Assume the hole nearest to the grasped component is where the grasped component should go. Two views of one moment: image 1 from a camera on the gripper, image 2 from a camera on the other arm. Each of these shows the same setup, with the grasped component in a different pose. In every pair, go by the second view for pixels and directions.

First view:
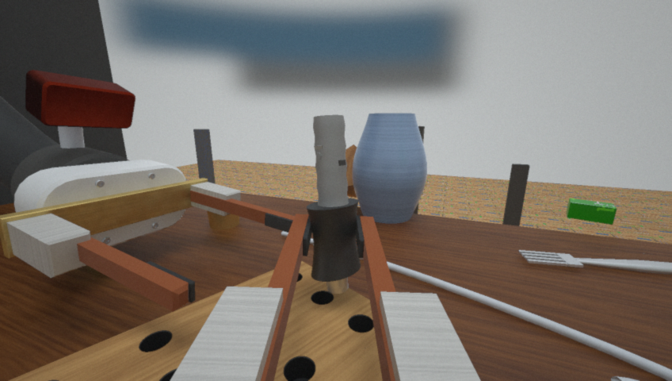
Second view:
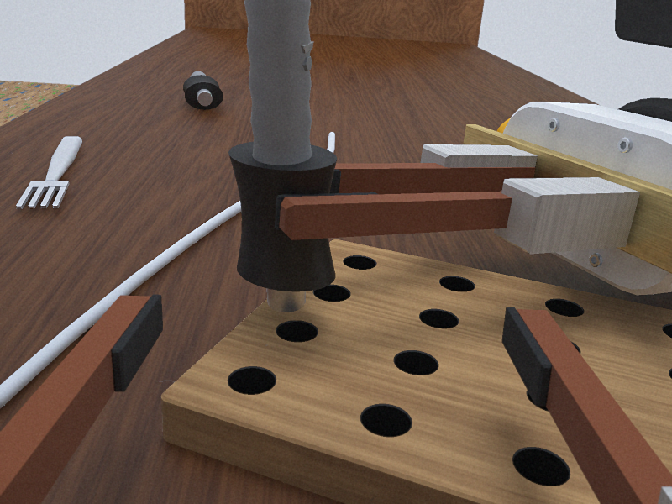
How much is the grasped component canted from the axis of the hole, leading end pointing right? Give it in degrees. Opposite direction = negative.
3
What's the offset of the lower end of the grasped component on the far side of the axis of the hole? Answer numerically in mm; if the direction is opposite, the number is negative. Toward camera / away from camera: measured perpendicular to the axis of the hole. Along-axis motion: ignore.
7.9
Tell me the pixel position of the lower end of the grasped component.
(286, 302)
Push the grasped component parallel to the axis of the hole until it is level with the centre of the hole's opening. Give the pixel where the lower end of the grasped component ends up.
(286, 317)

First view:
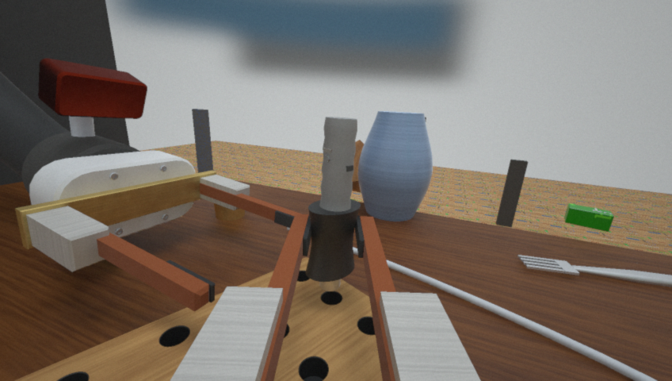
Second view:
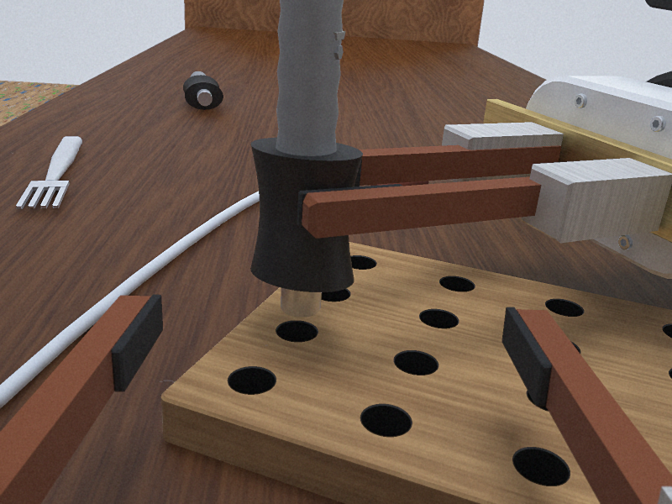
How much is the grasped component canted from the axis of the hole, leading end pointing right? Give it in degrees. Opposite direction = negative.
1
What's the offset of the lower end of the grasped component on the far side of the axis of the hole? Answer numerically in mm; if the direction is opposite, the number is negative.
-1.3
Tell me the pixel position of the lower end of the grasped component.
(300, 308)
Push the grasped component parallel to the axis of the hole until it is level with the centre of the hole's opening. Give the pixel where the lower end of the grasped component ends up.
(299, 333)

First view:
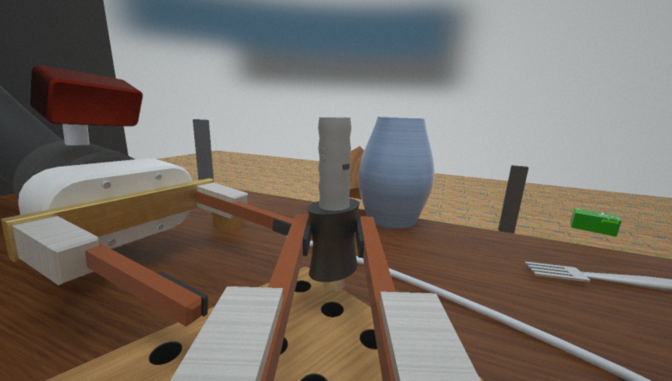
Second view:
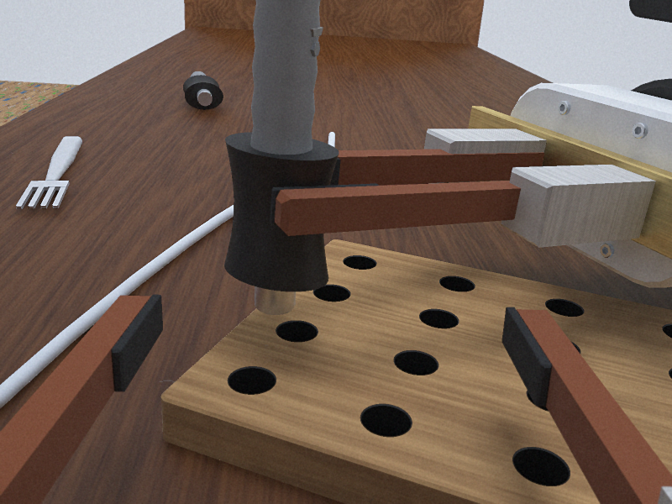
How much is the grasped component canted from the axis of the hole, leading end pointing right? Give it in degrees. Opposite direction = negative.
-1
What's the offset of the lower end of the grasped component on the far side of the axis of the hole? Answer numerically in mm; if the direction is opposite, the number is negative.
-2.3
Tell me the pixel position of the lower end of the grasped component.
(274, 305)
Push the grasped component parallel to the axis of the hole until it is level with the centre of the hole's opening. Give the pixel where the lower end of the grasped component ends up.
(273, 334)
